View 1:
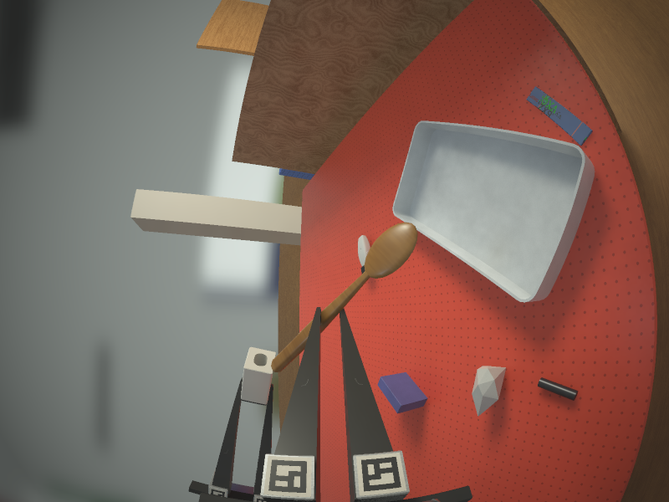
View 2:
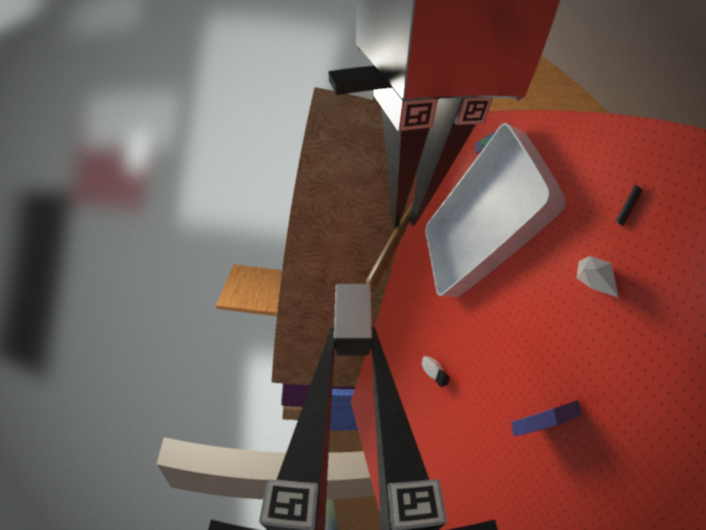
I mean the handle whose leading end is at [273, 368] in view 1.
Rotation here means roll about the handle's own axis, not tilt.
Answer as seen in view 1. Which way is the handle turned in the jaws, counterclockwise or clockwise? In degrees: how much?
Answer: counterclockwise, 34.3°
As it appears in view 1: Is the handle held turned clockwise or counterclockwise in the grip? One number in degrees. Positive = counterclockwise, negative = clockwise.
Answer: 34.3
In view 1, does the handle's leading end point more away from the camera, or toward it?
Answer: away
